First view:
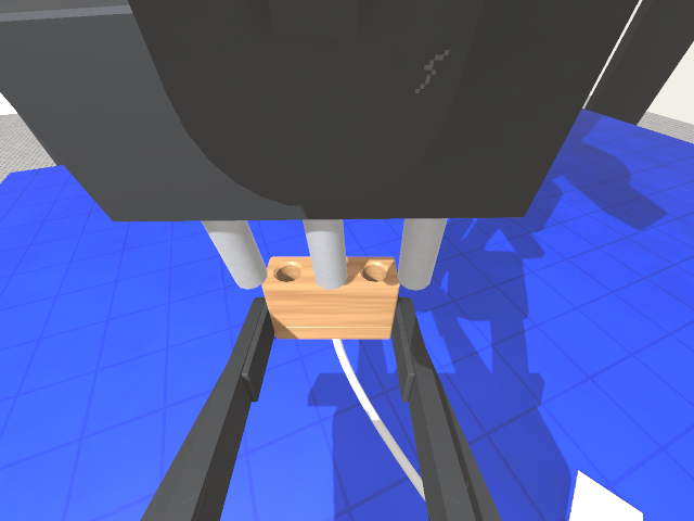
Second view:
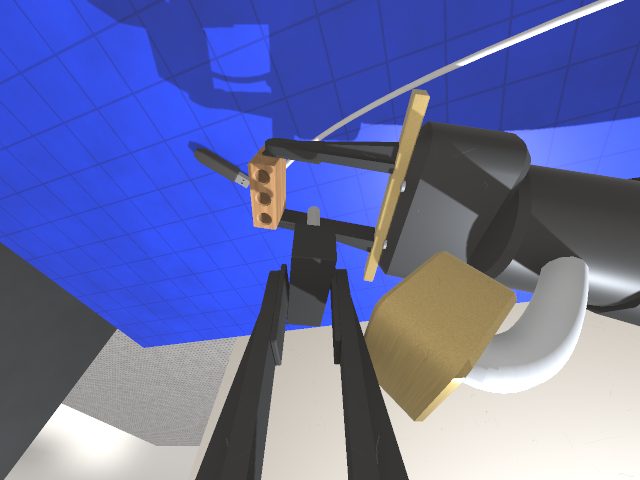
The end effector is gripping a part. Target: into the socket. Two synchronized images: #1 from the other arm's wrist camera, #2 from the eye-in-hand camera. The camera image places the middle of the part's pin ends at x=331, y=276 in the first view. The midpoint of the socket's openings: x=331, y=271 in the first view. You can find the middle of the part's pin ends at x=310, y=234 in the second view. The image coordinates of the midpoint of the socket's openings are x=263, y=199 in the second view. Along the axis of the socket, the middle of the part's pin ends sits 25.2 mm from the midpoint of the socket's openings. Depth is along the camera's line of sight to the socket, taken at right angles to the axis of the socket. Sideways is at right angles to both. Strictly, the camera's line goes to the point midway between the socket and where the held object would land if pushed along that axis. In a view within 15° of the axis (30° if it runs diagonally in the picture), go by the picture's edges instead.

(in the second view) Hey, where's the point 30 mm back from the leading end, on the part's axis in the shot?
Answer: x=308, y=294
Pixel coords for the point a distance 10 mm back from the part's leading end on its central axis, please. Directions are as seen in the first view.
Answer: x=323, y=225
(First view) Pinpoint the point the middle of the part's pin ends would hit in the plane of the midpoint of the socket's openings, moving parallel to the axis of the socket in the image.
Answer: x=335, y=364
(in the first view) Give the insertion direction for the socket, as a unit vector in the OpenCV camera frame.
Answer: [0.00, 0.75, 0.66]
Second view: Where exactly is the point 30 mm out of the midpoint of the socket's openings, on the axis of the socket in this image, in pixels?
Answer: x=241, y=235
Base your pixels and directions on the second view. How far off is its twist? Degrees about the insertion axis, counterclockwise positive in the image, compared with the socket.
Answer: -3
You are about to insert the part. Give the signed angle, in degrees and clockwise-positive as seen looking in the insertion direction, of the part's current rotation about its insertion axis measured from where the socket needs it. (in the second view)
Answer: +3°
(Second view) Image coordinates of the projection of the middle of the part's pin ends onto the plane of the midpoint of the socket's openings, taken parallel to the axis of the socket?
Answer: x=318, y=203
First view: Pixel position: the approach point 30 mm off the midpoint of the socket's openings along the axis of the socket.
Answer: x=326, y=167
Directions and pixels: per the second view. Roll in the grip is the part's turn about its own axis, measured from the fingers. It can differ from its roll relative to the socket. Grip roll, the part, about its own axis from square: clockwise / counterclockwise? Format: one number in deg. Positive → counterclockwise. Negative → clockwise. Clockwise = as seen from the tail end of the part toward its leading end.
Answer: -8
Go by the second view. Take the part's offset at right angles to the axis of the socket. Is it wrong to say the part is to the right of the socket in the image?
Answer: No
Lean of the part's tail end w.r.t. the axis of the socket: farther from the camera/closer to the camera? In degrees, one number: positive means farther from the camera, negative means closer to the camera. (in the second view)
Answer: 1
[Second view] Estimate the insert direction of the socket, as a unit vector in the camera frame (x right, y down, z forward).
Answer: [0.12, -0.62, 0.77]
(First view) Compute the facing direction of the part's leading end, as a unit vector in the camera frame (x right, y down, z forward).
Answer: [0.05, 0.66, 0.75]
